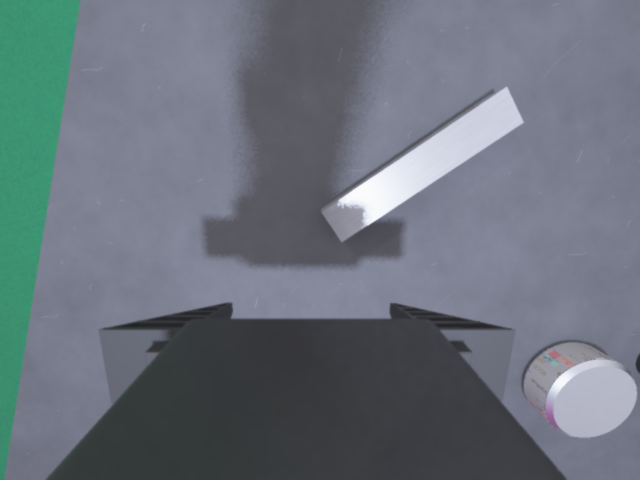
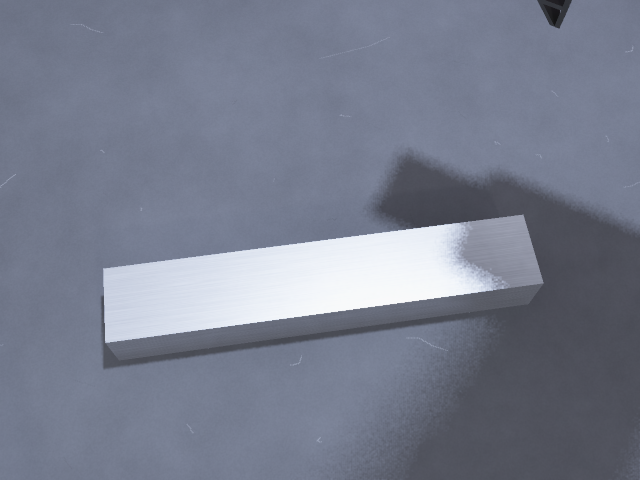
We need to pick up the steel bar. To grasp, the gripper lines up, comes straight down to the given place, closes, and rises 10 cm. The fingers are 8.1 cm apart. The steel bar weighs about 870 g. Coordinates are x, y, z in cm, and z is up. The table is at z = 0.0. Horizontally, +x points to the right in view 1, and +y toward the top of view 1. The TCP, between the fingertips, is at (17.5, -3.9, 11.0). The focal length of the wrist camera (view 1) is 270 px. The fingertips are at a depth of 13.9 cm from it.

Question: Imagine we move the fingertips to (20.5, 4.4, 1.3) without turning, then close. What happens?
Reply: A finger hits the steel bar on the way in.

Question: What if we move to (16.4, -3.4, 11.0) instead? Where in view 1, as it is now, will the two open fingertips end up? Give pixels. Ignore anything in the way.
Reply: (209, 299) and (368, 299)

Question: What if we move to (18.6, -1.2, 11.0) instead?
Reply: (251, 256) and (413, 258)

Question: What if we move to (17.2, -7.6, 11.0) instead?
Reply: (232, 371) and (380, 370)

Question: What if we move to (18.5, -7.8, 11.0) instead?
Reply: (255, 373) and (403, 373)
